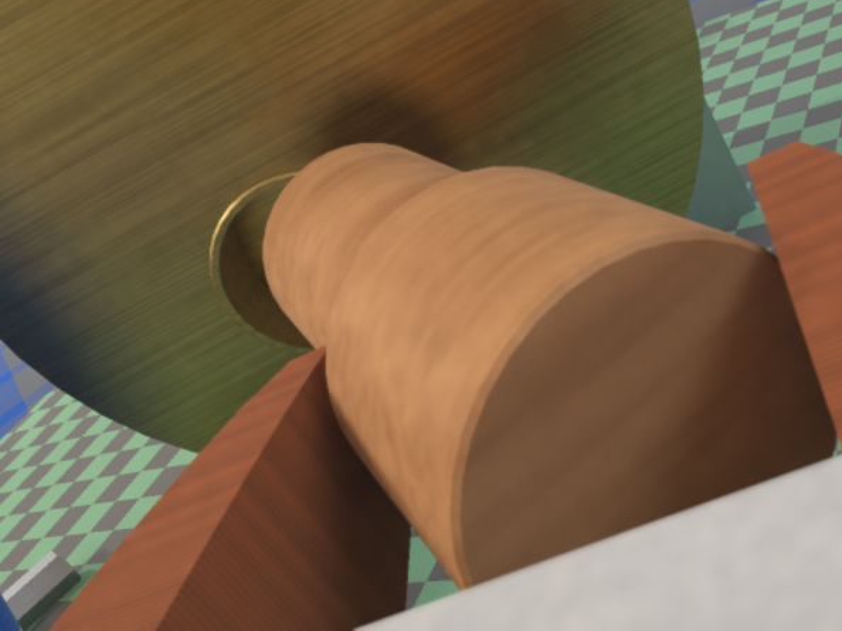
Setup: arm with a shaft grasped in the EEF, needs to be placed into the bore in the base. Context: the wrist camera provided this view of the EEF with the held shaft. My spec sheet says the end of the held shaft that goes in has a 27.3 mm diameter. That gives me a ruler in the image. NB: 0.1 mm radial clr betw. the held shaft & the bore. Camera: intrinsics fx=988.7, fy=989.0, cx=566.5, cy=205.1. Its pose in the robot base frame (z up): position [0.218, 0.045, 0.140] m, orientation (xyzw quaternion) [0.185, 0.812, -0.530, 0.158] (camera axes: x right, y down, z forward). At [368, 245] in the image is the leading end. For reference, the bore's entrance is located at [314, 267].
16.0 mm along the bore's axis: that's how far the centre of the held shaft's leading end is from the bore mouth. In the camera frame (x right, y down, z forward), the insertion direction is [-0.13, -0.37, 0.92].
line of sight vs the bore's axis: 26 deg
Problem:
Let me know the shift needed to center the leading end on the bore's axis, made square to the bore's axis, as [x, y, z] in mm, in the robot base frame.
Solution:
[13.1, 0.0, -4.8]
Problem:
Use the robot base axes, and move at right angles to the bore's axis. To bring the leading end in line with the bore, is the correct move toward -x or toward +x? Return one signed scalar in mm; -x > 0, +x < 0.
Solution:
-13
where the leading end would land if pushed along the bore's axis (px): [374, 201]
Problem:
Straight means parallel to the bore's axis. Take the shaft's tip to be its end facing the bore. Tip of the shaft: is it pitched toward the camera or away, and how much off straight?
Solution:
Away, 14°
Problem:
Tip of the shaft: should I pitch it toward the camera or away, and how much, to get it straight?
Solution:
Toward, 14°
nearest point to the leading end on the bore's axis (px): [302, 318]
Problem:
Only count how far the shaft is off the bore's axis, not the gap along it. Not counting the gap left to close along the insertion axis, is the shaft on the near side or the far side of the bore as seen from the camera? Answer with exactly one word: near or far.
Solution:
near
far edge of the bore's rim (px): [300, 347]
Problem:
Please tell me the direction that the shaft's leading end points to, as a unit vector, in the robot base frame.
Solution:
[0.39, -0.92, 0.04]
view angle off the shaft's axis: 22 deg
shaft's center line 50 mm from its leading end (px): [545, 371]
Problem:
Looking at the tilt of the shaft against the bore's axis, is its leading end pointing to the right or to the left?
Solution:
left
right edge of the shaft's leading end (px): [462, 255]
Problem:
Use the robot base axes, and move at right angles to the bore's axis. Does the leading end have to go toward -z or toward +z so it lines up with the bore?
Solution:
-z
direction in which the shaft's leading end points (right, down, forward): [-0.48, -0.19, 0.85]
